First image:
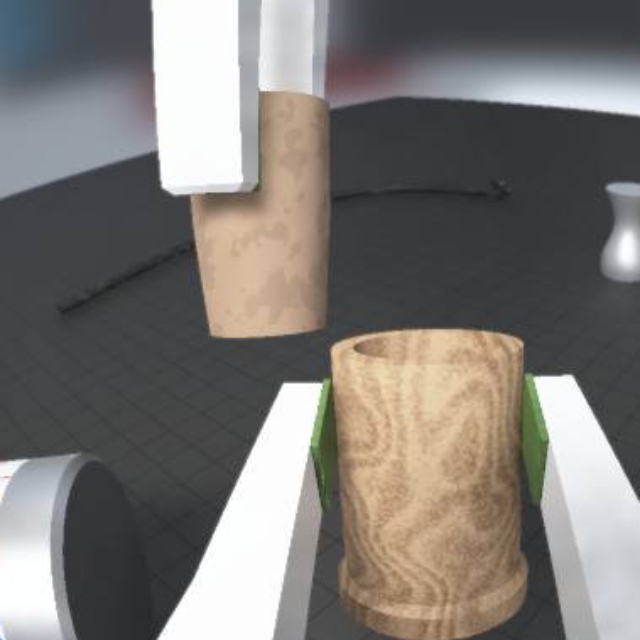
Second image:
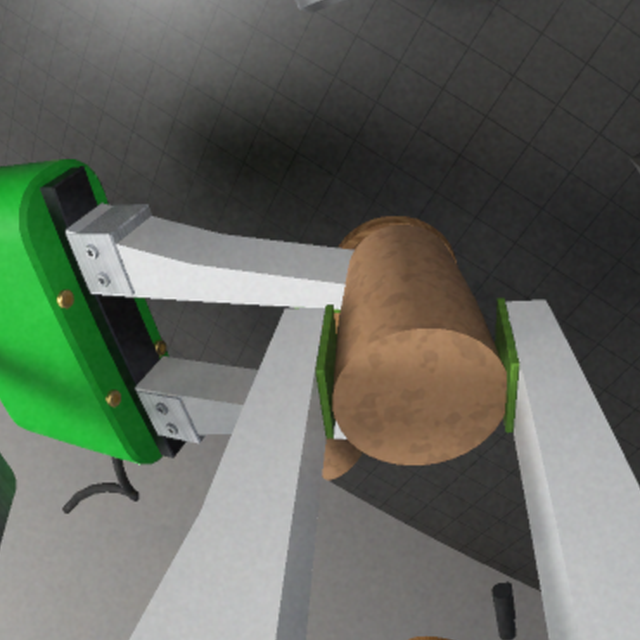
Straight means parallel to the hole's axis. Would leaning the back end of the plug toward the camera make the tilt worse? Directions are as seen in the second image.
Yes
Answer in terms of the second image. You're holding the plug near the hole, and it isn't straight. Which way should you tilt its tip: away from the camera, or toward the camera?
toward
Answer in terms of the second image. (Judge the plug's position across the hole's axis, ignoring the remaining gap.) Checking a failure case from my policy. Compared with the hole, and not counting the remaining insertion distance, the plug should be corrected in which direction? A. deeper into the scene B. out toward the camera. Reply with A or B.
A
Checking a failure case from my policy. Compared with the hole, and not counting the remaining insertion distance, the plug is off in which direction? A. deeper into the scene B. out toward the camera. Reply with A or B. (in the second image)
B
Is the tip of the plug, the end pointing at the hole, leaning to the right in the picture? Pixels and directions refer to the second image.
No
